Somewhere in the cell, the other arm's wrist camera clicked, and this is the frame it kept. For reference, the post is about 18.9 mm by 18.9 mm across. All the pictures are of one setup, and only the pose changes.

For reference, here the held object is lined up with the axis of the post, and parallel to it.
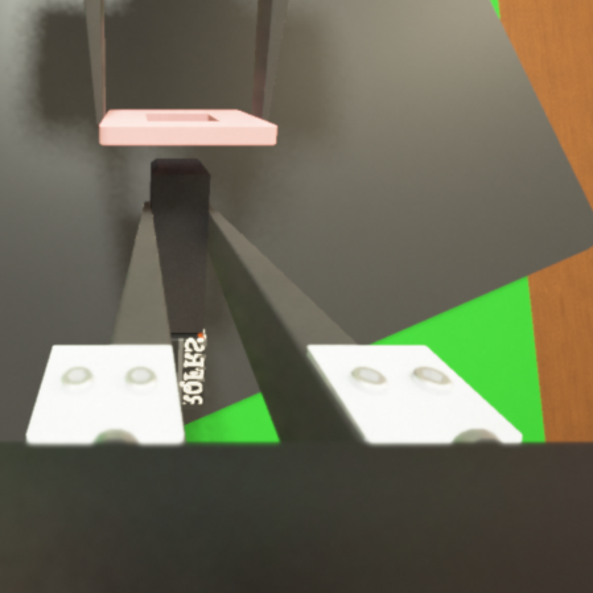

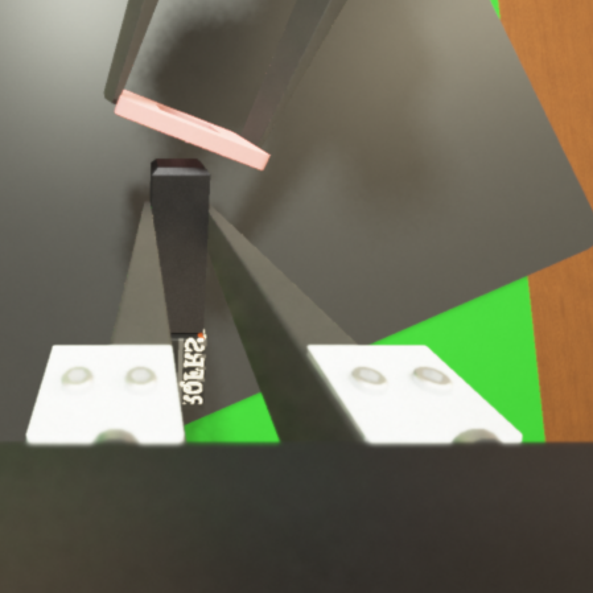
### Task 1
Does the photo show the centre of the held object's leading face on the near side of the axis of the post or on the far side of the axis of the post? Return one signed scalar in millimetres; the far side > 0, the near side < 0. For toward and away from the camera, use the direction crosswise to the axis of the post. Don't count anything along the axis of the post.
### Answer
10.8

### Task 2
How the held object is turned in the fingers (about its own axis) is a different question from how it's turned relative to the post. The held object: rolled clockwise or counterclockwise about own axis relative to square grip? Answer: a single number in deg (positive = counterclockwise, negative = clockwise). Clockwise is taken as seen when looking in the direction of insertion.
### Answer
-20

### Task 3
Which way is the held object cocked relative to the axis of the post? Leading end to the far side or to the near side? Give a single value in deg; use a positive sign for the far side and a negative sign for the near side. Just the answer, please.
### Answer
-2

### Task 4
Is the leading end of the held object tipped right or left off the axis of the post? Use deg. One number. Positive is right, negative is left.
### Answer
-21

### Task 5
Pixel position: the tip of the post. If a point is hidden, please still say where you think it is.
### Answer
[178, 162]

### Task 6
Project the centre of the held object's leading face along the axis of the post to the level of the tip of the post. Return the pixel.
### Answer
[180, 156]

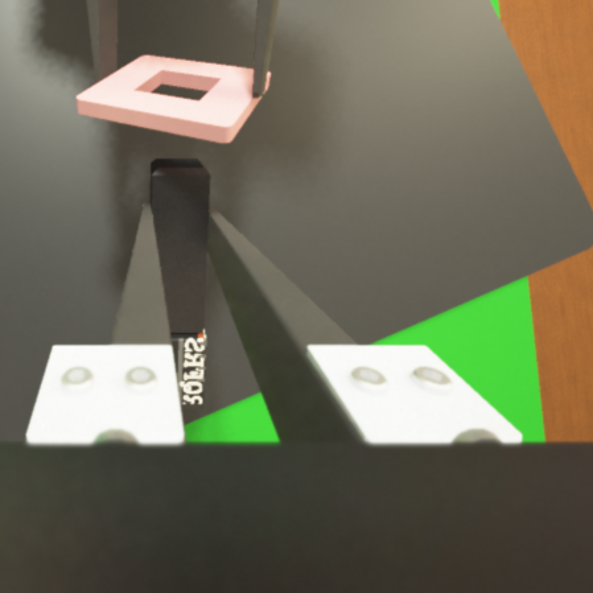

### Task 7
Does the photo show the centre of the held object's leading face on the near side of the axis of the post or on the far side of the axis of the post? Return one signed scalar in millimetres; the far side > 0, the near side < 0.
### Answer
3.6

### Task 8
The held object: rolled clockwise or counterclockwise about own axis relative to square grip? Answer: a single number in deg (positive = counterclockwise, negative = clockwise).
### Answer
-4

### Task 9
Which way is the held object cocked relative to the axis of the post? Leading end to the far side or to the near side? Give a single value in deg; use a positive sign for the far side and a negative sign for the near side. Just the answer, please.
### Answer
18

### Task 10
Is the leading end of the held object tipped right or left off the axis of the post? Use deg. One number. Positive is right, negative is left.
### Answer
-1

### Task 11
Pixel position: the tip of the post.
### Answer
[178, 162]

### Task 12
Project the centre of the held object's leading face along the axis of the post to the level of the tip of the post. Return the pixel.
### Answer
[176, 160]

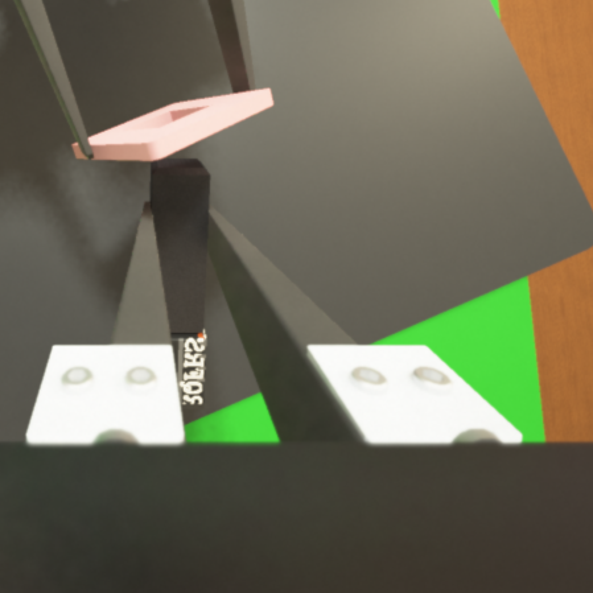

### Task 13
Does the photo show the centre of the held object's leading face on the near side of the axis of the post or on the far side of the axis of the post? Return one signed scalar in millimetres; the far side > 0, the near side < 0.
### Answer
0.0

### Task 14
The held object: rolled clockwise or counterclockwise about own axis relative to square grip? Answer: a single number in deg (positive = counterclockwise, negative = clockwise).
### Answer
18

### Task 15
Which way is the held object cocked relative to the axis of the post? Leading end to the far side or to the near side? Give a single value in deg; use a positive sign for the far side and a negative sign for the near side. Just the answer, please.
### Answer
2

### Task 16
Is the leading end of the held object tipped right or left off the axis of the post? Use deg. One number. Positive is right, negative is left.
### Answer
17

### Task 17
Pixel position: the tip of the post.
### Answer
[178, 162]

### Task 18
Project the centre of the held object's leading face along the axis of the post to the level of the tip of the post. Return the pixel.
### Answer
[168, 162]
